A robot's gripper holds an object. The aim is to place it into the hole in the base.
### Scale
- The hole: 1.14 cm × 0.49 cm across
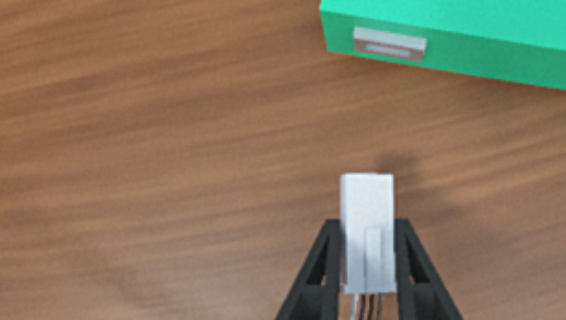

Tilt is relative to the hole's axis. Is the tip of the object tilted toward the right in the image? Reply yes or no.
no
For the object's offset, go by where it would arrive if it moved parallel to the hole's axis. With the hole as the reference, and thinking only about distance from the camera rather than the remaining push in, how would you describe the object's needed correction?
Further from the camera
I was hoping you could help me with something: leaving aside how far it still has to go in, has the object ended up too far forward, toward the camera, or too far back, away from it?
forward
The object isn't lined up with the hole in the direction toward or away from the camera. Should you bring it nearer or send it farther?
Farther
